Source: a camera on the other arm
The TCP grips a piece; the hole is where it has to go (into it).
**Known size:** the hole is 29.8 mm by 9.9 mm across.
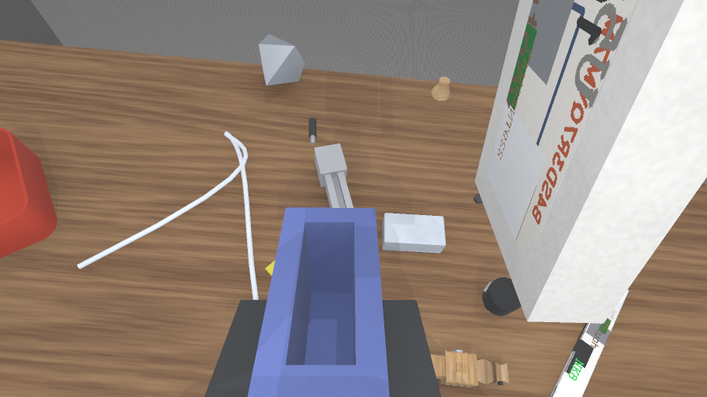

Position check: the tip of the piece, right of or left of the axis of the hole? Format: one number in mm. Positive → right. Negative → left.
+30
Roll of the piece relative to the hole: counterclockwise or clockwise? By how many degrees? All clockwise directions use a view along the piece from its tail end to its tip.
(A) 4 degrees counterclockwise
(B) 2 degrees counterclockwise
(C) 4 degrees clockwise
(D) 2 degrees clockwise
D
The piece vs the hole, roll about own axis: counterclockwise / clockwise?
clockwise
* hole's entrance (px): [326, 281]
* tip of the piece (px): [526, 239]
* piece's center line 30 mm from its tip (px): [608, 31]
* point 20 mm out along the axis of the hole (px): [321, 188]
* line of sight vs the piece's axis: 50 degrees
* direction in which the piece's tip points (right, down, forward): [0.00, 0.78, 0.62]
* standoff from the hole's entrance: 11 mm
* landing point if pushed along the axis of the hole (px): [506, 286]
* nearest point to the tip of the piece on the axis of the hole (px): [323, 233]
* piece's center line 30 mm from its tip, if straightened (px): [612, 31]
